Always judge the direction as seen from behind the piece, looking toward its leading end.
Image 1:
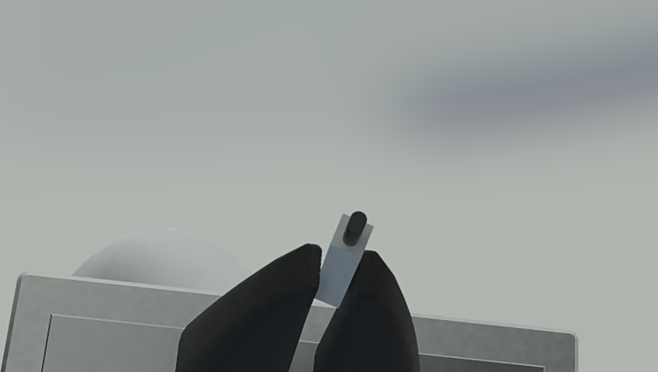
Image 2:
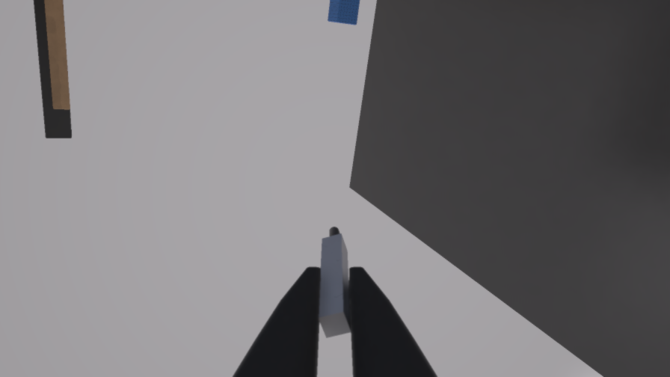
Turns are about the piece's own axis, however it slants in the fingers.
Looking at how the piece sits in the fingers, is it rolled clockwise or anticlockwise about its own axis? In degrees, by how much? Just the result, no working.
anticlockwise, 17 degrees
